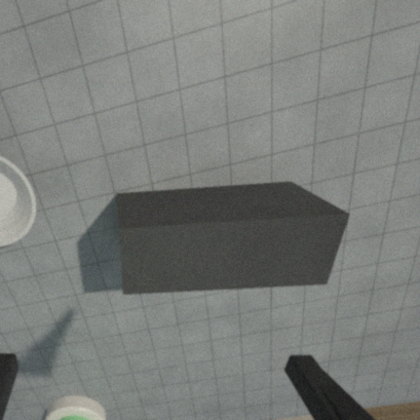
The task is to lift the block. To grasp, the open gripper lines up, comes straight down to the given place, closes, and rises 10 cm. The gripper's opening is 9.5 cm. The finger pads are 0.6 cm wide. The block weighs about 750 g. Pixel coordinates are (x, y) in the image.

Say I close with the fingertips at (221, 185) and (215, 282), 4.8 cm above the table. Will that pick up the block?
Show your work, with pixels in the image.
Way in: clear.
The fingers overlap it by 3.3 cm from their tips.
Width at the pads: 6.1 cm
Once gripped, the pads press on it head-on.
Weight: about 750 g
Center of mass: (212, 234), 0.3 cm horizontally from the middle of where it's gripped
The pads can hold that.
Answer: Yes
